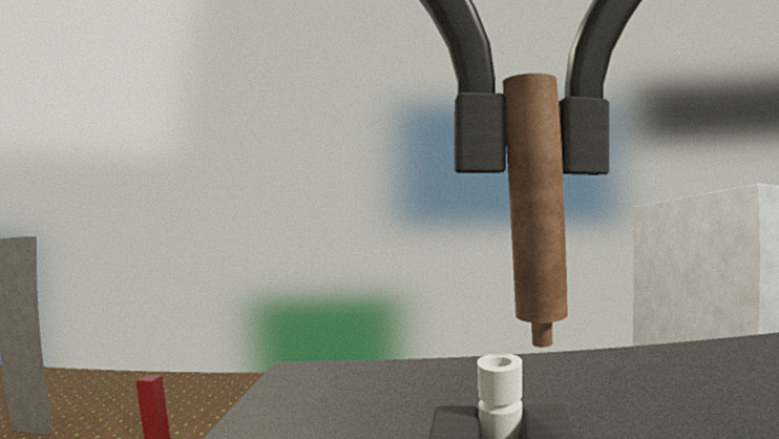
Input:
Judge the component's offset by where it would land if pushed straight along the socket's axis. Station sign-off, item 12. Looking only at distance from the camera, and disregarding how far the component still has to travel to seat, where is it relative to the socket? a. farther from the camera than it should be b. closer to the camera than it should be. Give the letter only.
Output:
a
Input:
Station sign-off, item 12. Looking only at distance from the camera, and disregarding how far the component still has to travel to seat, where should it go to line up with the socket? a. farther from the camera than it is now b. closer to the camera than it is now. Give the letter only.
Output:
b
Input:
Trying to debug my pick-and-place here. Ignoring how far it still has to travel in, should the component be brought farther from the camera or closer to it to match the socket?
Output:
Closer
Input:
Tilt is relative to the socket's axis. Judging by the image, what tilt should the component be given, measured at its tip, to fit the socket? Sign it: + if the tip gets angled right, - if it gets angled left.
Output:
-2.3°
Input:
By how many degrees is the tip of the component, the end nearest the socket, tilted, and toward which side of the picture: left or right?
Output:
2.3° to the right
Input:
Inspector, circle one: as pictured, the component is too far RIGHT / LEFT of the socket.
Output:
Right
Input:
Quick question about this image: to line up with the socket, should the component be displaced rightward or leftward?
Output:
It should be displaced leftward.
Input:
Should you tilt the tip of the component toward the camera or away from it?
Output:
away
